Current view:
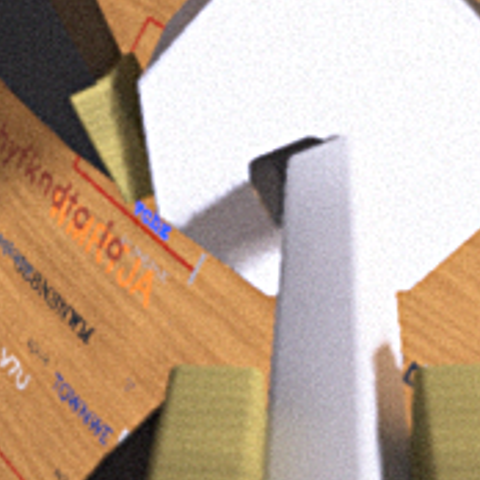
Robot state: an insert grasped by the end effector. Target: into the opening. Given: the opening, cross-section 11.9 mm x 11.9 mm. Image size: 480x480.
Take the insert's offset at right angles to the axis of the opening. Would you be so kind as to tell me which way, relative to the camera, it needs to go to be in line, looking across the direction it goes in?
Away from the camera
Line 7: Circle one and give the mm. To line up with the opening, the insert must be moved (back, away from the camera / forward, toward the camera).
Back, away from the camera, 3 mm
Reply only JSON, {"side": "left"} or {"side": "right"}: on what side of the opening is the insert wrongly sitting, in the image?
{"side": "right"}
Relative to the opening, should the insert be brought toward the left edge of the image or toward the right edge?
It should be brought toward the left edge.
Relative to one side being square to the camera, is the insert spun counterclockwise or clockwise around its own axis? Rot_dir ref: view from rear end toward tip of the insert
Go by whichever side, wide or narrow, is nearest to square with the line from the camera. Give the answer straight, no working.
counterclockwise
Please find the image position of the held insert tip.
[336, 176]
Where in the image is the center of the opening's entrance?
[298, 183]
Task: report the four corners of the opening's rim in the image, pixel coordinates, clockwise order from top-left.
[239, 164], [318, 132], [355, 200], [278, 231]
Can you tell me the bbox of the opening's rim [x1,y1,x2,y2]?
[239, 132, 355, 231]
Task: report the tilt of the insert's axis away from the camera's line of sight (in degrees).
29
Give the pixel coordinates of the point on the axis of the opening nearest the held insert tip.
[297, 192]
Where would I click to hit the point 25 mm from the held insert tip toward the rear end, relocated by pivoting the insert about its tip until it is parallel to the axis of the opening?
[337, 286]
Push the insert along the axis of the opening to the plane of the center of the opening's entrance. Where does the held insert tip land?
[336, 167]
